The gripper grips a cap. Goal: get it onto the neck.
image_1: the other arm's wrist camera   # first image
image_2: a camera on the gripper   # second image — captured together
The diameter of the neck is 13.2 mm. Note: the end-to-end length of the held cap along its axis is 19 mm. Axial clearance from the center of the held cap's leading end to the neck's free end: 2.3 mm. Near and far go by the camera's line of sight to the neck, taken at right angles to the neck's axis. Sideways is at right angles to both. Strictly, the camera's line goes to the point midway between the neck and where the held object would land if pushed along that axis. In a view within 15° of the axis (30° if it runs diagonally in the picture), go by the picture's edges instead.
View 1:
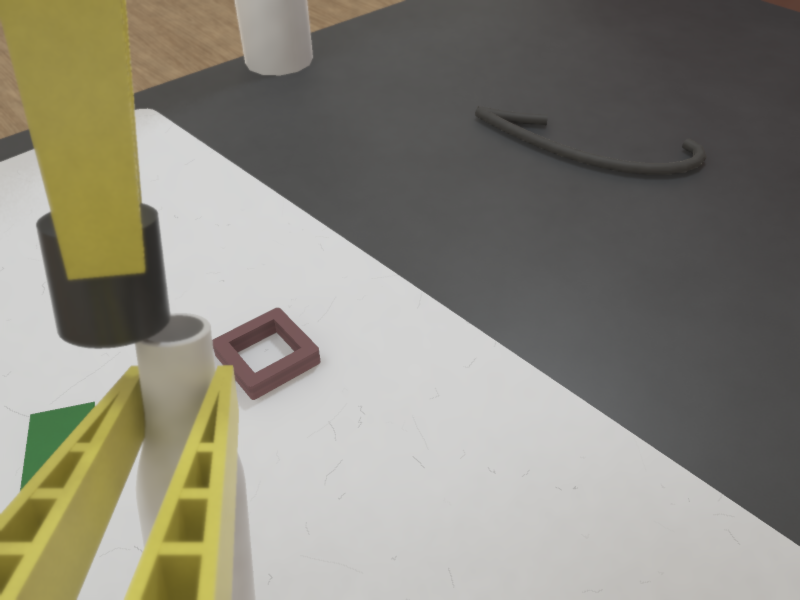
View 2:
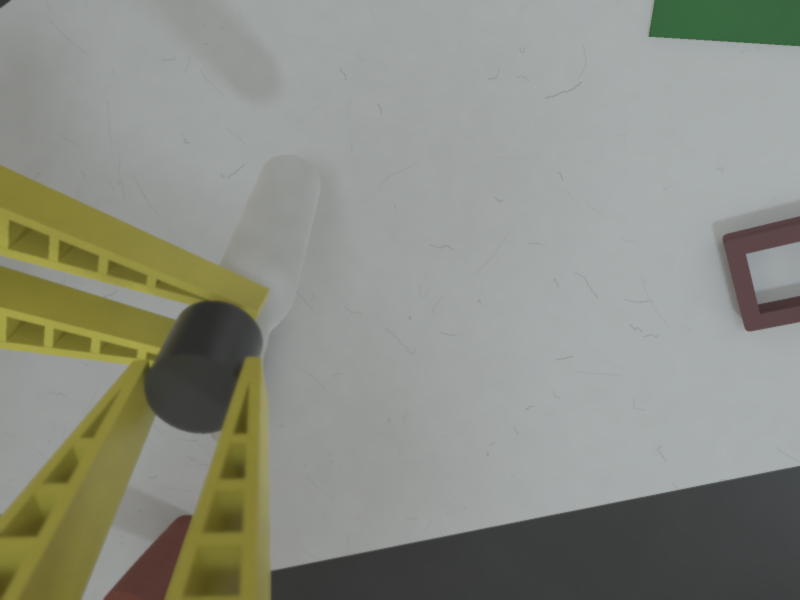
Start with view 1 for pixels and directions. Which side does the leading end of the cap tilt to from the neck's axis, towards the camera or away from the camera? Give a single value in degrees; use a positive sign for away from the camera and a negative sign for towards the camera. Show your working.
Leading end at (115, 323)
10 mm back along its center line: (106, 270)
If it were straight, that would be at (106, 269)
The difference has a component of 0.6 px towards the camera
At about 2.14 px/mm, that's 0.6 / 2.14 = 0.3 mm
Its rear end leans asin(0.3 / 10) = 2° that way, so its leading end points away from the camera
Answer: 2
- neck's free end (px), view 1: (172, 328)
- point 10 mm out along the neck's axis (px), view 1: (166, 276)
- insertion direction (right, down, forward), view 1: [-0.02, 0.91, 0.41]
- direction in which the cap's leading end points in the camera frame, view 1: [-0.03, 0.90, 0.44]
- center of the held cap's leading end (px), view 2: (218, 337)
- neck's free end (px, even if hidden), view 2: (227, 368)
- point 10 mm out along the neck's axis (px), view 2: (218, 396)
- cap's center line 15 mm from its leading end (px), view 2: (199, 381)
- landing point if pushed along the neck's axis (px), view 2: (220, 331)
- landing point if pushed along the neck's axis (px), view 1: (117, 334)
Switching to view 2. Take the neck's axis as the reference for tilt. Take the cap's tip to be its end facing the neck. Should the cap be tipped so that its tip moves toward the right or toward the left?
Its tip should move toward the left.
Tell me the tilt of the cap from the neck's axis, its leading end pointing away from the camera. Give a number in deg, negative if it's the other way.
-1
